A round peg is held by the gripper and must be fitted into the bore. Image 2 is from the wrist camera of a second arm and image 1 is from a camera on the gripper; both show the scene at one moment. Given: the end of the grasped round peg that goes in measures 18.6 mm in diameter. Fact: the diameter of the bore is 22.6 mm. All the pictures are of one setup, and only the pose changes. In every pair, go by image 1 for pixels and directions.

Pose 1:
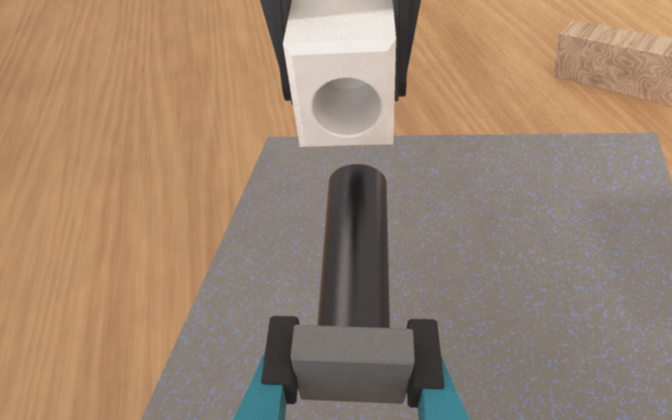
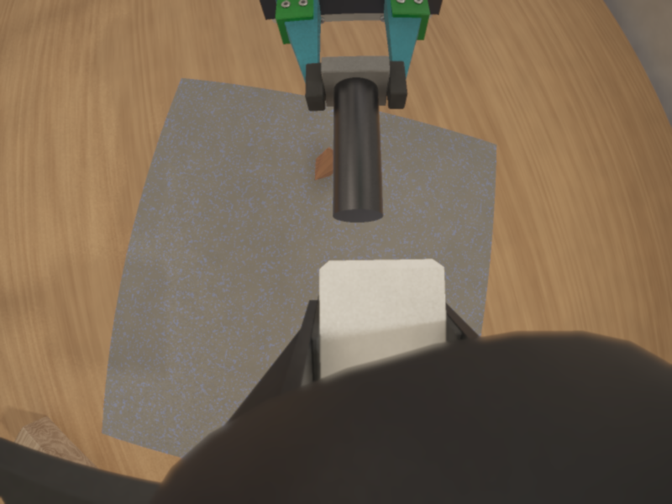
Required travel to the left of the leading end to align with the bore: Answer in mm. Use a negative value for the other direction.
4
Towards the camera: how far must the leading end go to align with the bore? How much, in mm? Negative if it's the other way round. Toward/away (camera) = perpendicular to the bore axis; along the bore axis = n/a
14
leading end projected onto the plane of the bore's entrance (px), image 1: (357, 143)
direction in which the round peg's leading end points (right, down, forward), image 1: [0.05, -0.77, 0.63]

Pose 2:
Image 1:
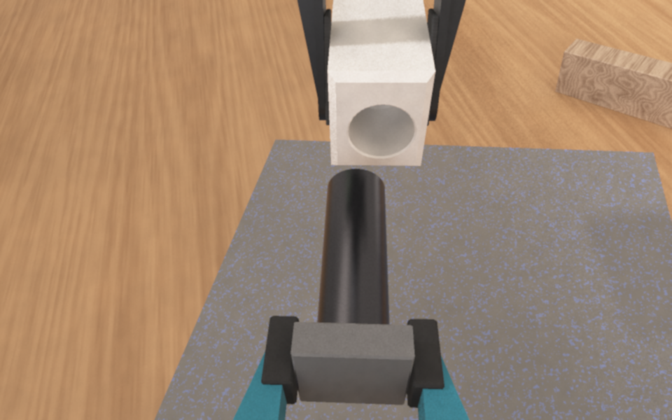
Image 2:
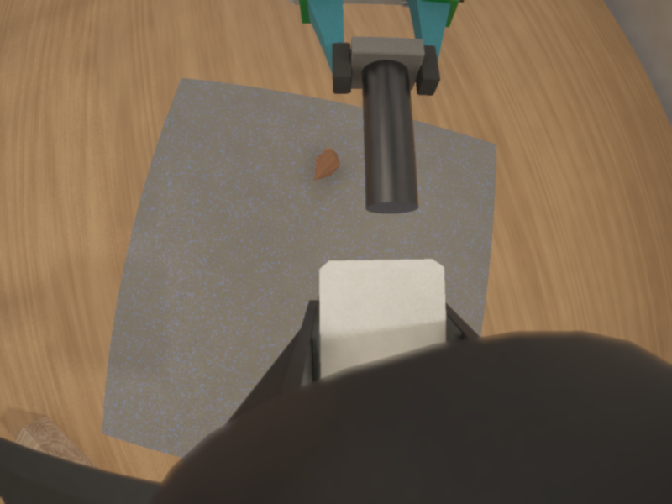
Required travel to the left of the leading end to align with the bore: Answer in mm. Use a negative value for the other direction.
-9
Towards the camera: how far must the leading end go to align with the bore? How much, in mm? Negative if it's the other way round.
6
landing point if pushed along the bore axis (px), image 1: (356, 146)
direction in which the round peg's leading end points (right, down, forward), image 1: [0.04, -0.74, 0.67]

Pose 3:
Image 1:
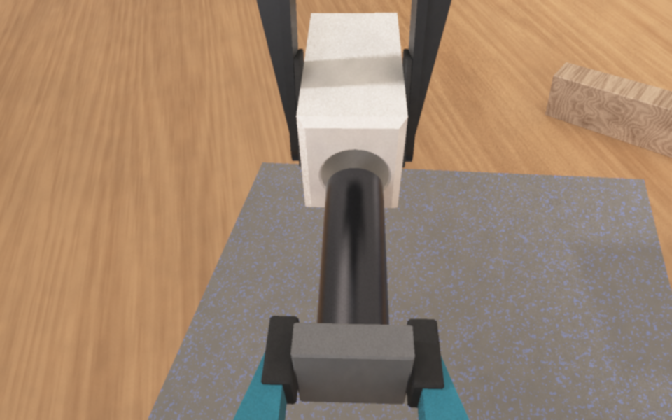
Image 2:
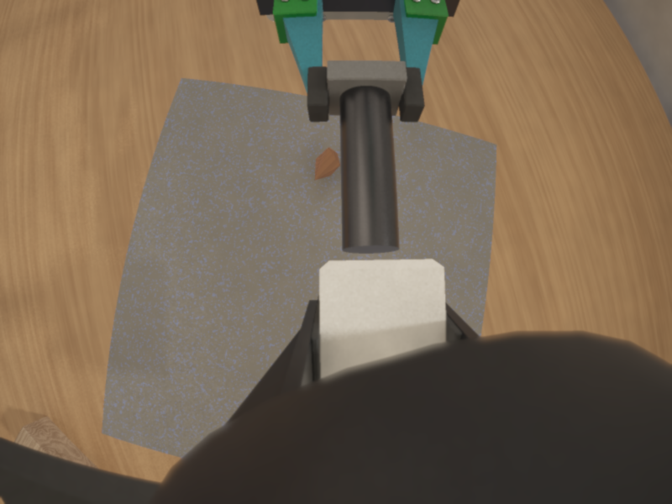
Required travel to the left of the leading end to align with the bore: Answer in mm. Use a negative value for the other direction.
0
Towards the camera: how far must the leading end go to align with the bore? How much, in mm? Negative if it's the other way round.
0
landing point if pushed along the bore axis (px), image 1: (354, 176)
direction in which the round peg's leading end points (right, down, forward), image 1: [0.03, -0.75, 0.67]

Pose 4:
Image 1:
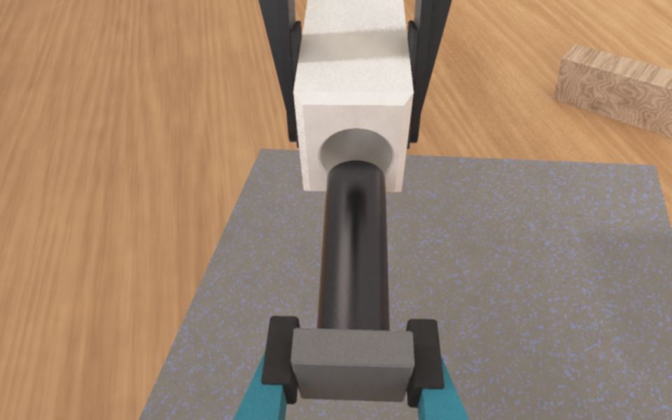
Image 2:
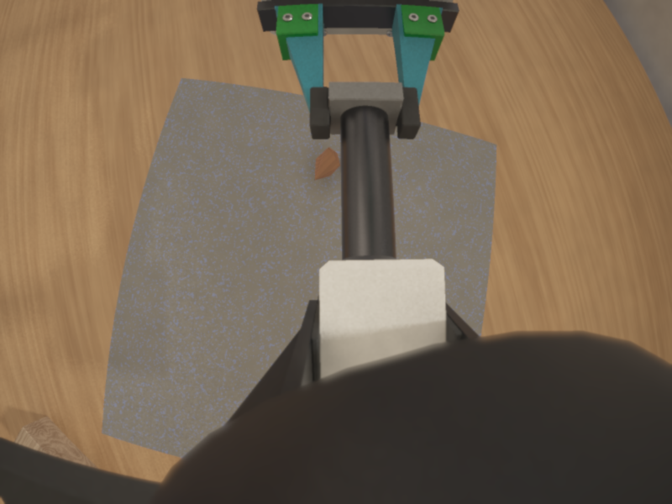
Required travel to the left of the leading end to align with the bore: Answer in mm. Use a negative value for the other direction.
0
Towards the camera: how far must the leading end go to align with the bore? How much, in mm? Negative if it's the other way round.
7
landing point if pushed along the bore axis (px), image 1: (356, 173)
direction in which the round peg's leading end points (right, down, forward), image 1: [0.04, -0.80, 0.60]

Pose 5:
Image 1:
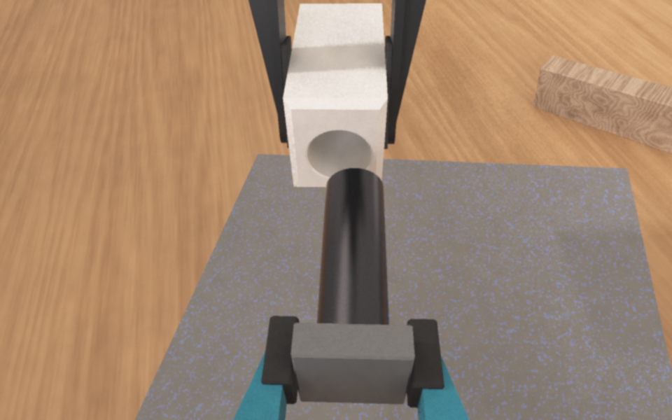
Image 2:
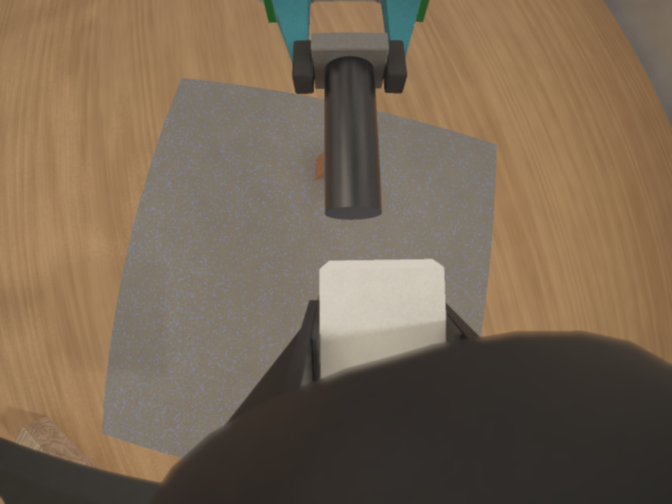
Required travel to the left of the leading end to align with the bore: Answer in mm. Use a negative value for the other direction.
5
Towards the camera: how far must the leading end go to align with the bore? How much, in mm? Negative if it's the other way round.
-2
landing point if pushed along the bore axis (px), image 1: (355, 153)
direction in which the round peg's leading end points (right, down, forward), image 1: [0.03, -0.75, 0.67]

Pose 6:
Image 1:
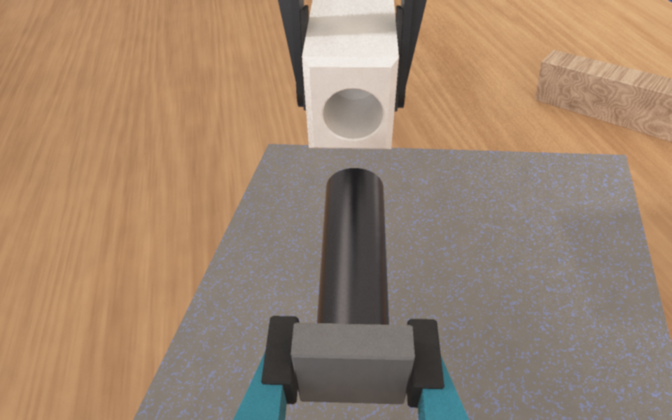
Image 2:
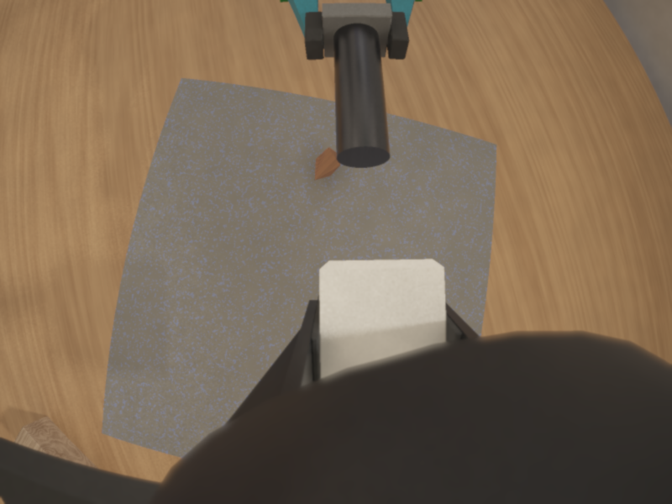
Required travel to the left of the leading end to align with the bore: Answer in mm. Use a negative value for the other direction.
1
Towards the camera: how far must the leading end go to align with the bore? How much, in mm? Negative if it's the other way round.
1
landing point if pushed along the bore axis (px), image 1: (356, 119)
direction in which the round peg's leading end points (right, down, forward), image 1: [0.03, -0.75, 0.67]
